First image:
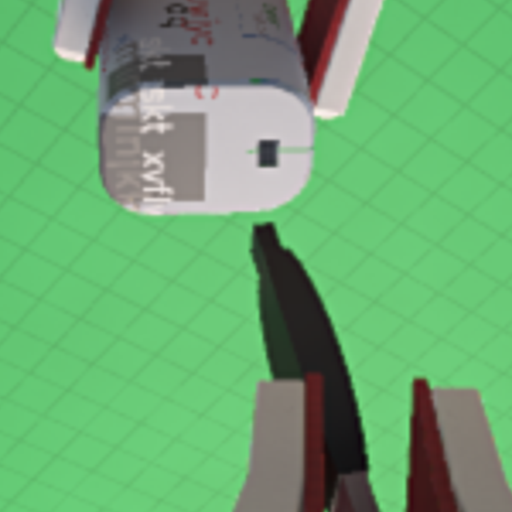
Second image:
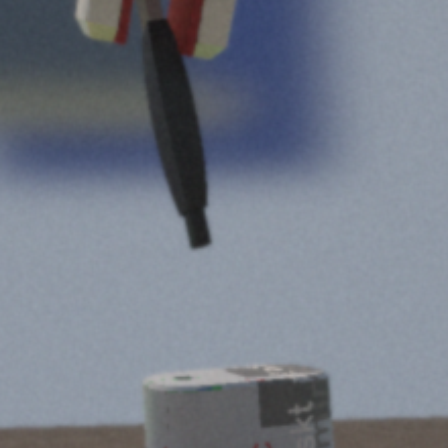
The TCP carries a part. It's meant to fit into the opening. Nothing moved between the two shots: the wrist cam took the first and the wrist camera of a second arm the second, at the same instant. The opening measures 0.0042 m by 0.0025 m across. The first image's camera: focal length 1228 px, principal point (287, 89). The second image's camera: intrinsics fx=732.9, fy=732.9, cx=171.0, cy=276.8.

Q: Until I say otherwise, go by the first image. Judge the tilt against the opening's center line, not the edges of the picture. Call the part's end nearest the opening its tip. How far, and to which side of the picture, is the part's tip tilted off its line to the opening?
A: 7.3° to the left

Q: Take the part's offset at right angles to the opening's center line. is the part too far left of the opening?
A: yes

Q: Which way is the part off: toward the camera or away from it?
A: Toward the camera, 4 mm.

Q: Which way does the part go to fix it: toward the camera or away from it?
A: Away from the camera, 4 mm.

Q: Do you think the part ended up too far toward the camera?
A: Yes

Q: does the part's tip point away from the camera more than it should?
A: no

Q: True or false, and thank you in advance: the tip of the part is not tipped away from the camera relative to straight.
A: True
